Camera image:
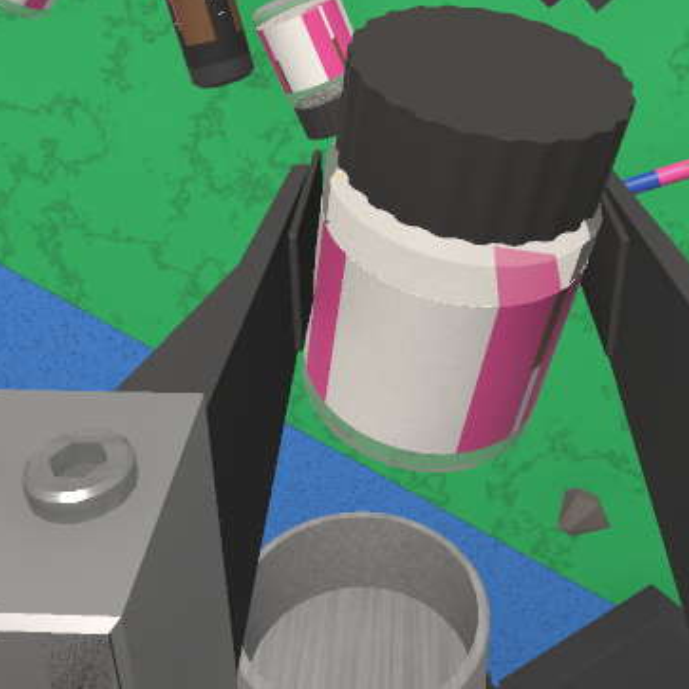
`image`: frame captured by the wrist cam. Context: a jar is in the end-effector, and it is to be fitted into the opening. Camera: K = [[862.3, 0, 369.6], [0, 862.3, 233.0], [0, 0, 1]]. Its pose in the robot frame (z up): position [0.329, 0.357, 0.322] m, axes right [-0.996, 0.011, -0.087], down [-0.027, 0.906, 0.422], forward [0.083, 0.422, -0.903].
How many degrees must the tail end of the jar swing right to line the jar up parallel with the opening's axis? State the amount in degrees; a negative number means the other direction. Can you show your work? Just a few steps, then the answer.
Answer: Leading end at (416, 385)
30 mm back along its center line: (457, 211)
If it were straight, that would be at (419, 184)
The difference has a component of 35.4 px right
At about 8.35 px/mm, that's 35.4 / 8.35 = 4.2 mm
Its tail end leans asin(4.2 / 30) = 8° that way, so its leading end points left
So: -8

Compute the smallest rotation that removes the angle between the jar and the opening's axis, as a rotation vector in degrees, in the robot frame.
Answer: [11, 0, 9]

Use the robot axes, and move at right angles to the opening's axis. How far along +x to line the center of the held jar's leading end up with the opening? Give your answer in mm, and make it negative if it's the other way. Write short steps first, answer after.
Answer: Move right ≈ -8.1 mm, along [-1.00, 0.00, -0.07]
Move to the far side ≈ -12.6 mm, along [0.07, -0.01, -1.00]
x: -8.1 × -1.0 + -12.6 × 0.07 = 7.2 mm
So: 7.2

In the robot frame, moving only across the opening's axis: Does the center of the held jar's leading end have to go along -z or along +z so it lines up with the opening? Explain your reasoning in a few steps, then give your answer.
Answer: Move right ≈ -8.1 mm, along [-1.00, 0.00, -0.07]
Move to the far side ≈ -12.6 mm, along [0.07, -0.01, -1.00]
z: -8.1 × -0.07 + -12.6 × -1.0 = 13.2 mm
So: +z

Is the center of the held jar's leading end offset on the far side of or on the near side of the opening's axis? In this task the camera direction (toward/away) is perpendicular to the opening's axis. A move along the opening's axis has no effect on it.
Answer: Far side

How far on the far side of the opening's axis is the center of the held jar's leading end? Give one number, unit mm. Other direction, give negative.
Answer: 12.6

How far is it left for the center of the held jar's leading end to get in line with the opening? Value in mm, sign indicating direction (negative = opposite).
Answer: 8.1

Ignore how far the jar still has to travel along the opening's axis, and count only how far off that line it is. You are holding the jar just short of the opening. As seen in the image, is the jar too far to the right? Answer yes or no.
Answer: Yes

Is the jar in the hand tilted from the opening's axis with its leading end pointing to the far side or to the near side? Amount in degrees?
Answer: 12° to the far side

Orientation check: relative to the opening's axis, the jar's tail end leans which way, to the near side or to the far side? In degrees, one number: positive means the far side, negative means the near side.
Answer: -12

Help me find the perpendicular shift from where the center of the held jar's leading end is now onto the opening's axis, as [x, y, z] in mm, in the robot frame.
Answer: [7.2, 0.2, 13.1]

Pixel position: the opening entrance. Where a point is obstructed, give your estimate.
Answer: (358, 604)

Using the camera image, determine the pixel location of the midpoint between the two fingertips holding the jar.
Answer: (447, 200)

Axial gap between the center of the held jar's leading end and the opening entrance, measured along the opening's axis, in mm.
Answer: 27.7 mm

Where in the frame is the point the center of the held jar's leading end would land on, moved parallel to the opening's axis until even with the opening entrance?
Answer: (414, 536)
